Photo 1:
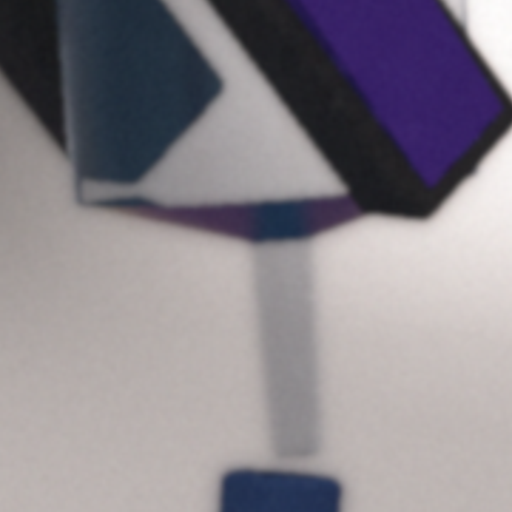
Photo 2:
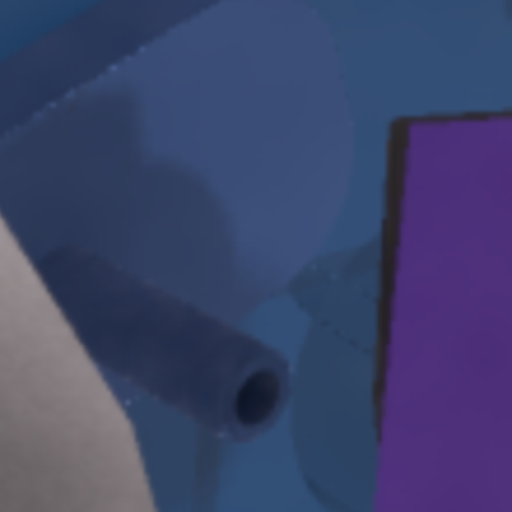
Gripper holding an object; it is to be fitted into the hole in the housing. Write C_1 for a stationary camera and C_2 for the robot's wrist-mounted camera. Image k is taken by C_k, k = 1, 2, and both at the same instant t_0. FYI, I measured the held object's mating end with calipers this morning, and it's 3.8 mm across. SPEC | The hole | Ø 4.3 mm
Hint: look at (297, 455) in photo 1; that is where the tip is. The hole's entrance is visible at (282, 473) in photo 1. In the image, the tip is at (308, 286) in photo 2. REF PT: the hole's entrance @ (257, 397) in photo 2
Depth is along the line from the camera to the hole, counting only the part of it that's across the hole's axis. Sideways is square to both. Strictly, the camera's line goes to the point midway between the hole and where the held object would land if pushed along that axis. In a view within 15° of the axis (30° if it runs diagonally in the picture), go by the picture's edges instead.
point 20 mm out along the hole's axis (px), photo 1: (310, 122)
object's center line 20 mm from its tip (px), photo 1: (271, 115)
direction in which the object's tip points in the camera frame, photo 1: [0.07, 0.99, 0.10]
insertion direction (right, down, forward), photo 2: [-0.72, -0.29, 0.63]
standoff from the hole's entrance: 0.4 mm
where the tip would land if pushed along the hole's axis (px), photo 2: (304, 284)
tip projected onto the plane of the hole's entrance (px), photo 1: (296, 462)
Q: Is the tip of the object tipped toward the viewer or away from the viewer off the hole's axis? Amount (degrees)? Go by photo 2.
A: away, 8°
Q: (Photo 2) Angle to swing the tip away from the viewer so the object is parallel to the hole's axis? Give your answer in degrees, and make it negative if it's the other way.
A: -8
